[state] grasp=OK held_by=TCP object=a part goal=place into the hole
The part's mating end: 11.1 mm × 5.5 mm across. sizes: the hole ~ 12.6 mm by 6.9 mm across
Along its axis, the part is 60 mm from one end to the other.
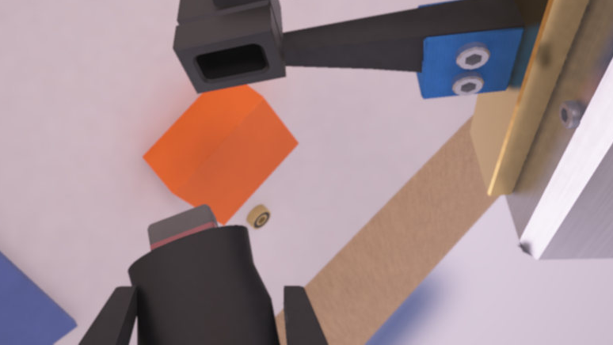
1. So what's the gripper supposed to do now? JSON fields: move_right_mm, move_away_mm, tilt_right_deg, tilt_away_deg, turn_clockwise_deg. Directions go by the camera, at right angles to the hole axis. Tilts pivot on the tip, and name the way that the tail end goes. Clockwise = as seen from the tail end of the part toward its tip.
{"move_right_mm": 7.0, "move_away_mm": -12.4, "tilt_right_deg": -16, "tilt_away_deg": 6, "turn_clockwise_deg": -4}

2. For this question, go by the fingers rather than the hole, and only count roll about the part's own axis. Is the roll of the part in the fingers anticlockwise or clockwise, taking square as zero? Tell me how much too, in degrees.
12 deg anticlockwise
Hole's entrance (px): [231, 64]
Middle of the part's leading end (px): [181, 221]
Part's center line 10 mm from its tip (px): [194, 275]
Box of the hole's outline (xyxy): [193, 44, 268, 82]
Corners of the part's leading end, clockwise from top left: [147, 225], [206, 202], [214, 217], [158, 238]
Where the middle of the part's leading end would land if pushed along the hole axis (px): [193, 104]
